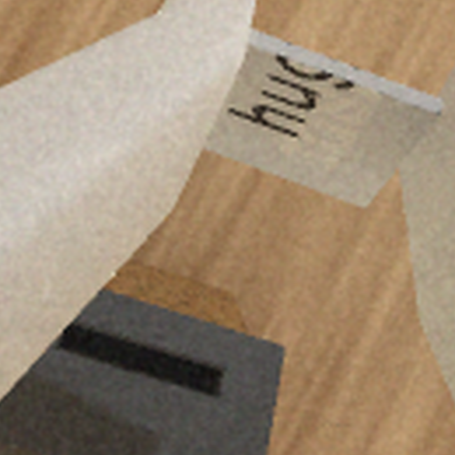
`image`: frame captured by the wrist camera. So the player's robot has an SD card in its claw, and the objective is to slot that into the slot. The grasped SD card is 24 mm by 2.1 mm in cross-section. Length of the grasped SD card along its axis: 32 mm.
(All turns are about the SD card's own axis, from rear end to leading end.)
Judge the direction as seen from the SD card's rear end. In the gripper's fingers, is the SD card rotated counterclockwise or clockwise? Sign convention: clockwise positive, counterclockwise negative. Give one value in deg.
+0.2
